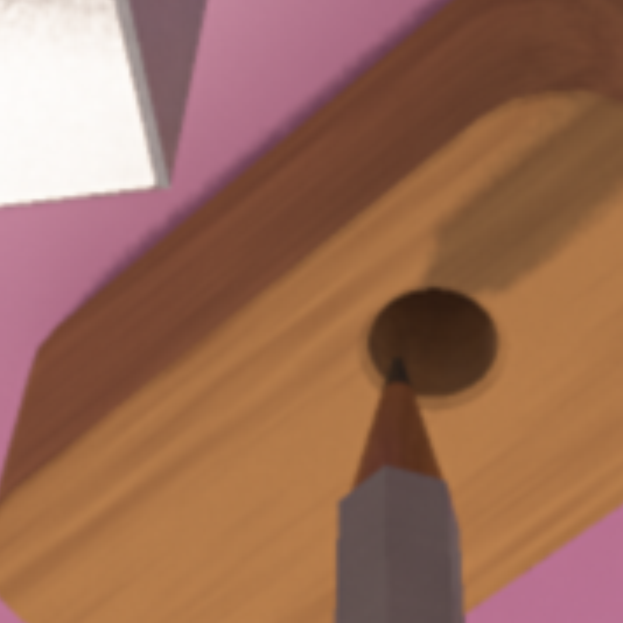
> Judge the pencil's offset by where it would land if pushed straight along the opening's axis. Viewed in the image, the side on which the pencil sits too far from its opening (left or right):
Left
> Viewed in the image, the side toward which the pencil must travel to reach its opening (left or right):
Right
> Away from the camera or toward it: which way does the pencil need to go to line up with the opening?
away
